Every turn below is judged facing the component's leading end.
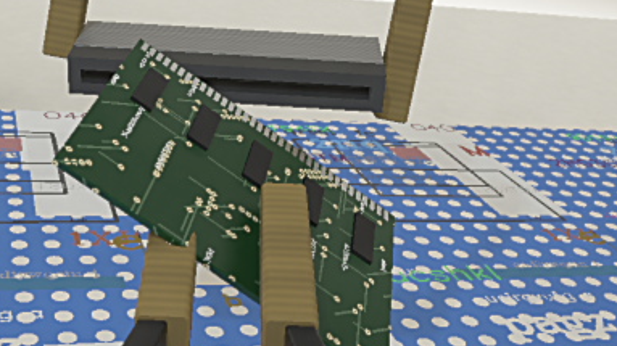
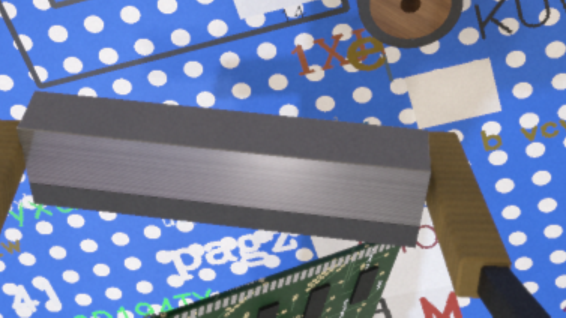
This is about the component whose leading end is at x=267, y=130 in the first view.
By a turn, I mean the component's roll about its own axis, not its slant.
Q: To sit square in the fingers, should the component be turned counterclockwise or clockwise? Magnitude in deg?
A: clockwise, 32 degrees
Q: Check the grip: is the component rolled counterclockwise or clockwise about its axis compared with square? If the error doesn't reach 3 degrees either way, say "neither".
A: counterclockwise
